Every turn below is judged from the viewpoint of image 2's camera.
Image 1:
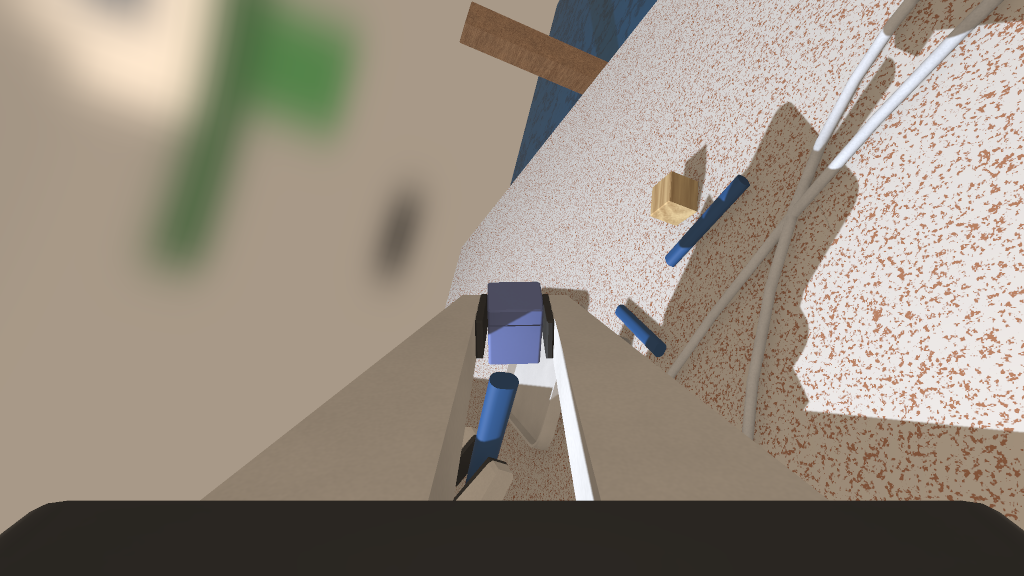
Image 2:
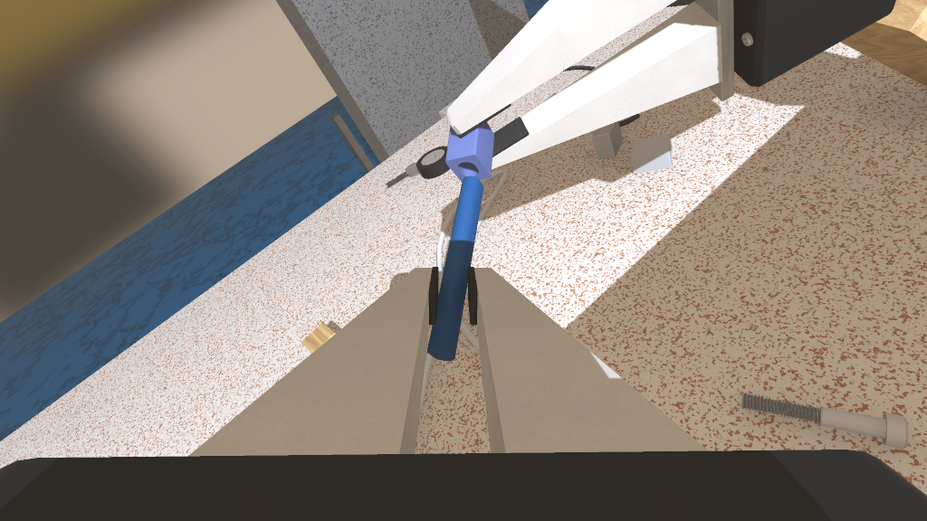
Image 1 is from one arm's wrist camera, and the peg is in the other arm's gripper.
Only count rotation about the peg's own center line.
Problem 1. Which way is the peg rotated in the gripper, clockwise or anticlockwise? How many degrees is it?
26° anticlockwise
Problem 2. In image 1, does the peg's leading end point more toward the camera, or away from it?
toward
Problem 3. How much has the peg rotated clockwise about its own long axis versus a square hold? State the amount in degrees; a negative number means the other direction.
-26
